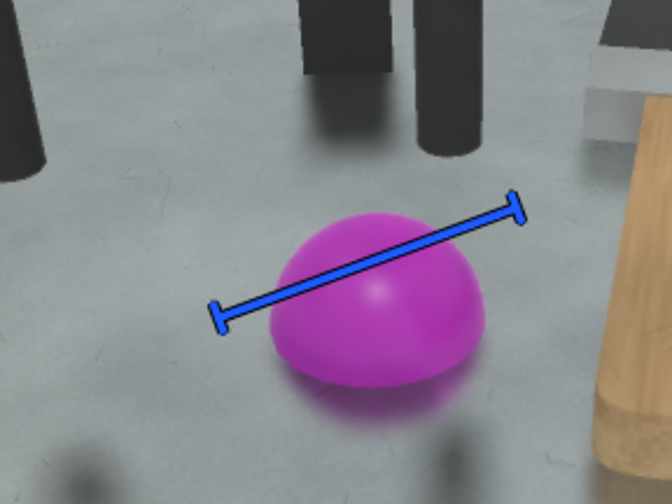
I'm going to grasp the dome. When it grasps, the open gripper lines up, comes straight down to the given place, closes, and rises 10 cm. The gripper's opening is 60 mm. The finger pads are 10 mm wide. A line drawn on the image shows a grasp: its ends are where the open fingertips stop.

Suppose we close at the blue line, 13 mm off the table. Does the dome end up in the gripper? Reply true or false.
false
